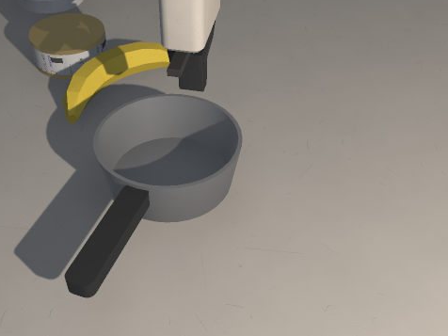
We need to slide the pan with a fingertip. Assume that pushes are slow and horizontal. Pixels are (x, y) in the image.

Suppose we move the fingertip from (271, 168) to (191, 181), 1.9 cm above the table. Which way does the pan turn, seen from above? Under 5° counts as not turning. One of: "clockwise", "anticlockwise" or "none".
clockwise
